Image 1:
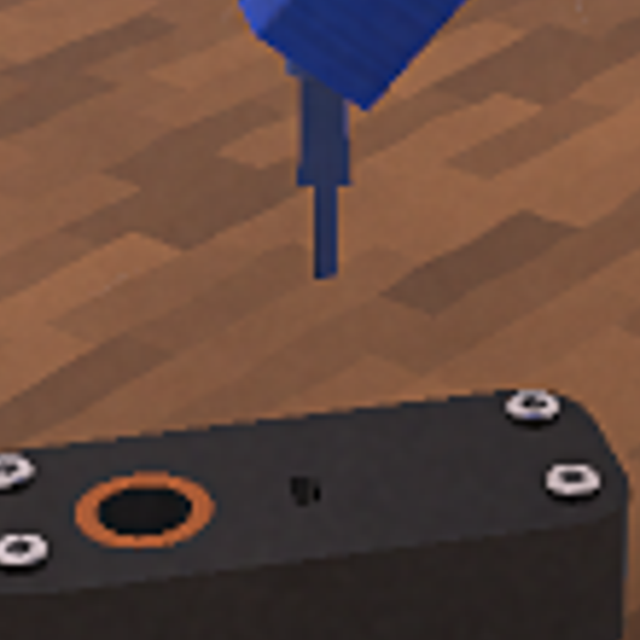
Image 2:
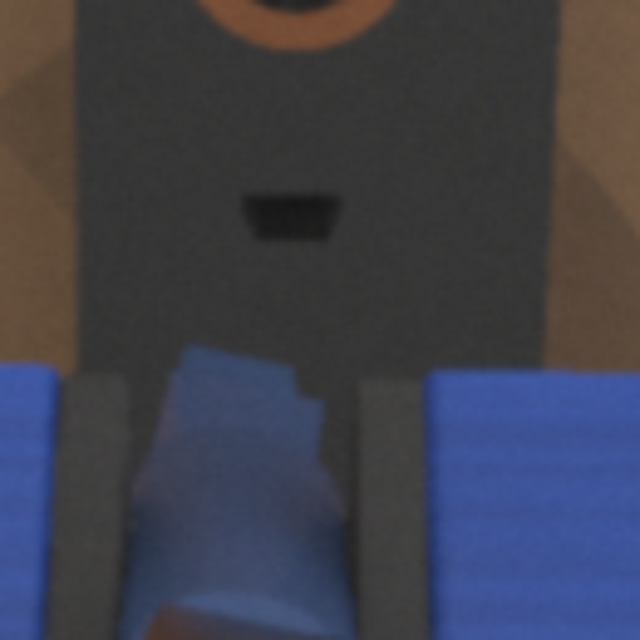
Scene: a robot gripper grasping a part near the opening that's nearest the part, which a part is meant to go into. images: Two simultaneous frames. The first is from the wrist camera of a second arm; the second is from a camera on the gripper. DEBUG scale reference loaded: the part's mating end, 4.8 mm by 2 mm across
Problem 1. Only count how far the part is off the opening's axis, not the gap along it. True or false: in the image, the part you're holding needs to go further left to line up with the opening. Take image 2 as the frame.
False
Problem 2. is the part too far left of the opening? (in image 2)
yes
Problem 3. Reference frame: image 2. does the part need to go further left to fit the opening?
no
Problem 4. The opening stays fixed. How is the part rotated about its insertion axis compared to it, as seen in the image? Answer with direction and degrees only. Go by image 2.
clockwise 12 degrees
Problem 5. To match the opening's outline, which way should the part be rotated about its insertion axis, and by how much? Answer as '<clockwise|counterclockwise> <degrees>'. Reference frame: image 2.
counterclockwise 12
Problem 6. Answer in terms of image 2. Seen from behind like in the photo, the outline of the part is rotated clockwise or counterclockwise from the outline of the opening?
clockwise
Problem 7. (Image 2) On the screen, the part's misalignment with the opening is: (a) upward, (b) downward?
(b) downward
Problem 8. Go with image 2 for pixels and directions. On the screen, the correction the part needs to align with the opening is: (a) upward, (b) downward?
(a) upward
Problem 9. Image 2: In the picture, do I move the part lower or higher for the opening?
Move it higher in the picture.
